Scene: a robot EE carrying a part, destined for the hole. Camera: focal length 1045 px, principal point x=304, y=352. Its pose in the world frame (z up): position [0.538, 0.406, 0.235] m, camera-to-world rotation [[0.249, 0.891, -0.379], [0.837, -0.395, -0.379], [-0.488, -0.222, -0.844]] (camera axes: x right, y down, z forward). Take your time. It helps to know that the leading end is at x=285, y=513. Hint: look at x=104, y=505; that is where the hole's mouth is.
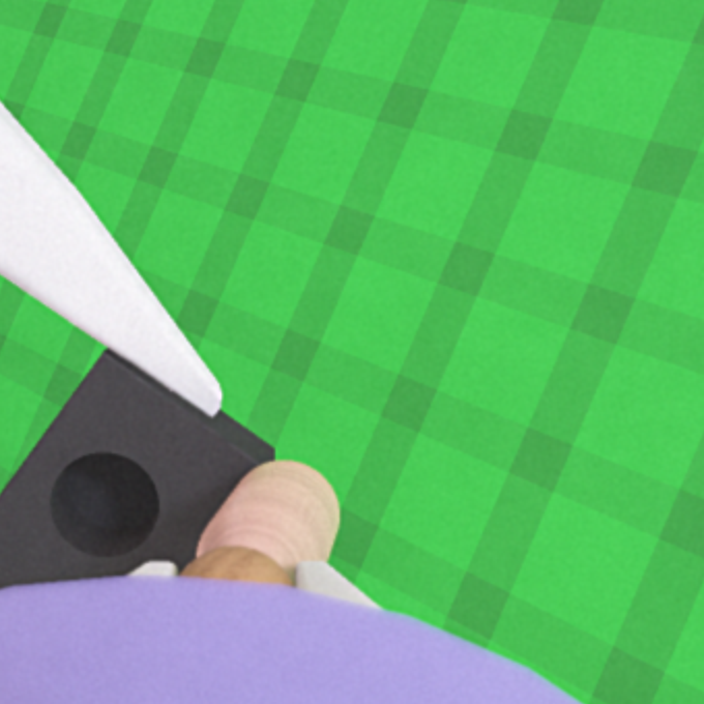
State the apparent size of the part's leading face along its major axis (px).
104 px
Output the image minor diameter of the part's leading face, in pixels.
98 px
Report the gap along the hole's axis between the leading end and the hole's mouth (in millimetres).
4.1 mm
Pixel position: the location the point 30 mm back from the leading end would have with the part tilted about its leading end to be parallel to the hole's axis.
x=286, y=570
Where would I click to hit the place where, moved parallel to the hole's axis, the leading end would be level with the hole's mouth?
x=285, y=506
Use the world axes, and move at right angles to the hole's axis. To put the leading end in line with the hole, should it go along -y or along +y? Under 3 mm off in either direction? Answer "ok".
-y
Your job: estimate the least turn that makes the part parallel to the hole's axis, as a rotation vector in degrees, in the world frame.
[-7, 5, 3]
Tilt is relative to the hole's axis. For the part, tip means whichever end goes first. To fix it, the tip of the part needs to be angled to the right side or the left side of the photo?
It needs to be angled to the left side.
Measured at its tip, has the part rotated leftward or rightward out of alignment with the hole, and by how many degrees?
Rightward, 9°
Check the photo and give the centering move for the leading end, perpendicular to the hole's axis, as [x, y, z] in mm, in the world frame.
[-8.7, -28.7, 17.7]
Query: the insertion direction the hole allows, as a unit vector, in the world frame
[-0.52, -0.33, -0.79]
